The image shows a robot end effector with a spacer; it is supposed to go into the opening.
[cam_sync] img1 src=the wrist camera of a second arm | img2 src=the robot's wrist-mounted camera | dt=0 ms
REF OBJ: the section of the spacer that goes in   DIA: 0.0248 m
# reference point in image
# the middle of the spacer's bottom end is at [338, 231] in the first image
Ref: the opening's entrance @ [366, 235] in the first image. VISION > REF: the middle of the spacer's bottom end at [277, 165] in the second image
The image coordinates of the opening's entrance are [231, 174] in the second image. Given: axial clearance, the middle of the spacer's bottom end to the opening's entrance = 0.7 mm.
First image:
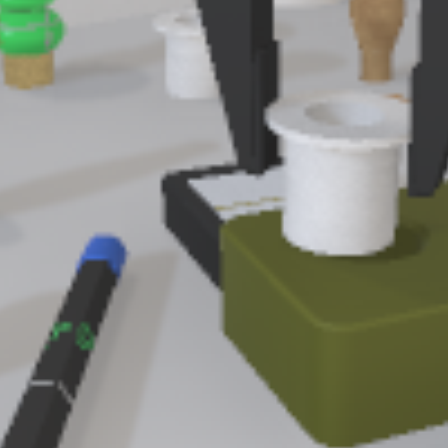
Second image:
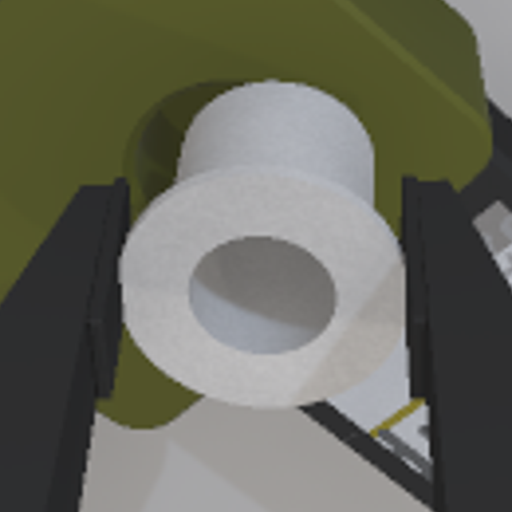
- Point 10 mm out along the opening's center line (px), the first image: [367, 193]
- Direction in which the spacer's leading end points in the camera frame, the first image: [-0.03, 0.94, 0.34]
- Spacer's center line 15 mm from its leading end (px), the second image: [269, 233]
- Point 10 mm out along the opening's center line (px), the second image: [227, 218]
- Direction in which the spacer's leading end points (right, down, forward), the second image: [0.10, -0.56, 0.82]
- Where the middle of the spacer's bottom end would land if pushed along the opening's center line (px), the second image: [277, 162]
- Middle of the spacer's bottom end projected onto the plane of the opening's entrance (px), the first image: [338, 234]
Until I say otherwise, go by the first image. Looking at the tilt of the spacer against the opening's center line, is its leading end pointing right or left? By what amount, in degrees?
2 deg left
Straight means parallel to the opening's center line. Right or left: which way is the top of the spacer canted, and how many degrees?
Right, 2 degrees
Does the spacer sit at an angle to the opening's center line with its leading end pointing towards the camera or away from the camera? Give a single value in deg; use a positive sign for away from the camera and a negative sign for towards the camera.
1
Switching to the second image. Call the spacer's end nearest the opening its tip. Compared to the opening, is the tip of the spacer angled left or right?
Right.
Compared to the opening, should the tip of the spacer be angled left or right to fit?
Left.
